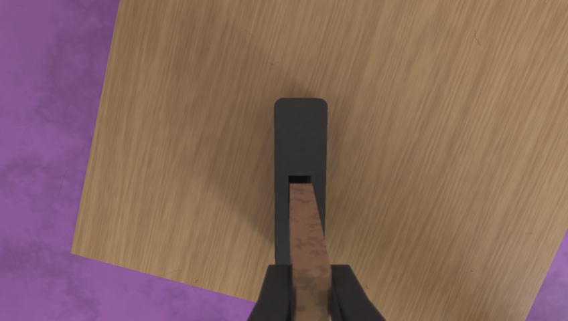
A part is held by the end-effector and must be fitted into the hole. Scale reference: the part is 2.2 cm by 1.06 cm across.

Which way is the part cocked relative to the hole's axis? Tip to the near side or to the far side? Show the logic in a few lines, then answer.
If it were straight, the part would be seen about 18° from end-on
It's seen about 23° from end-on
Its rear end leans 23 - 18 = 5° to the far side, so its tip points to the near side
Final answer: near side
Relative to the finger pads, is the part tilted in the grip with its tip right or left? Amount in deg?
0°
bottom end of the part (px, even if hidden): (300, 204)
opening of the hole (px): (299, 197)
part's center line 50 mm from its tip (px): (306, 259)
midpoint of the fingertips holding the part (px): (308, 277)
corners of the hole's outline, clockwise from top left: (288, 175), (311, 175), (310, 218), (288, 218)
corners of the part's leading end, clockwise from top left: (291, 184), (309, 184), (309, 223), (291, 223)
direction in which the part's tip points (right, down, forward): [0.00, -0.27, 0.96]
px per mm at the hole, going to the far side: 1.9
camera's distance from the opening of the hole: 18.3 cm
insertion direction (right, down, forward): [0.00, -0.18, 0.98]
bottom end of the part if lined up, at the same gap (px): (300, 203)
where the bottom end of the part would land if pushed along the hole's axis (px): (299, 198)
